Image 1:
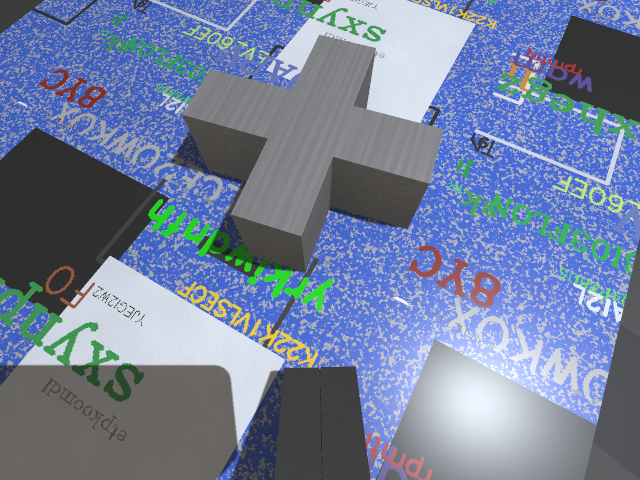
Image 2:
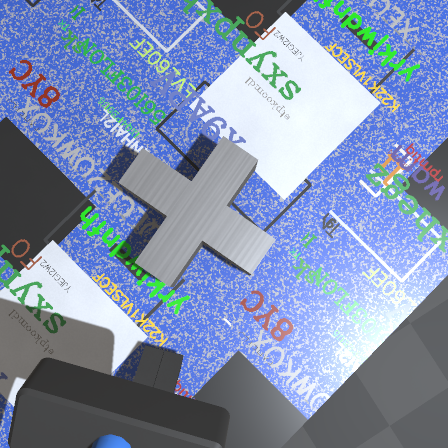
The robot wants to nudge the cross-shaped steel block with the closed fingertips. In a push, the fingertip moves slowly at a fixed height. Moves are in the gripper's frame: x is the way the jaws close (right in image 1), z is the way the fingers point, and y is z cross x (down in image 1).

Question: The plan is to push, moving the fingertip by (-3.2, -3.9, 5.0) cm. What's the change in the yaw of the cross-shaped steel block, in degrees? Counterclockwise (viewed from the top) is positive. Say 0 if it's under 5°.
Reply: -28
